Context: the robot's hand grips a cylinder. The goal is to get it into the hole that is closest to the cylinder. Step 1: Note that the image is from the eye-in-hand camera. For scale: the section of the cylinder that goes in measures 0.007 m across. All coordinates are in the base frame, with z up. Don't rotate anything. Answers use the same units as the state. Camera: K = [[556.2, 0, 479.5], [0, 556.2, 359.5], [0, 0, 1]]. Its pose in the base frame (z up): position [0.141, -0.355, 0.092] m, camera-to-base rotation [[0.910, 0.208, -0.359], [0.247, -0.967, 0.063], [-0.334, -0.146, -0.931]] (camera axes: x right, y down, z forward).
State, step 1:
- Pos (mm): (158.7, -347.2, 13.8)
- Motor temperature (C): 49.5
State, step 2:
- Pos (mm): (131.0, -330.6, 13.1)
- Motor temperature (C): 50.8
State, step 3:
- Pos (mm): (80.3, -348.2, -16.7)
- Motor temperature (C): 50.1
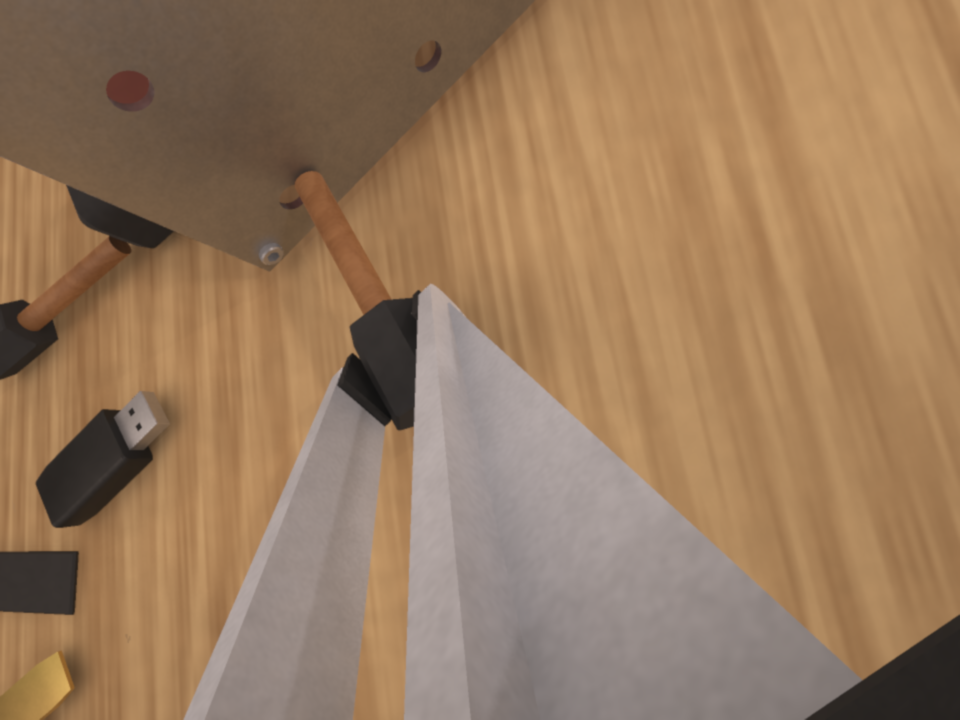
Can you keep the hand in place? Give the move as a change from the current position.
(0.0, 0.0, 0.0)
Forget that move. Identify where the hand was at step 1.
(158.7, -347.2, 13.8)
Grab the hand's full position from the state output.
(80.3, -348.2, -16.7)
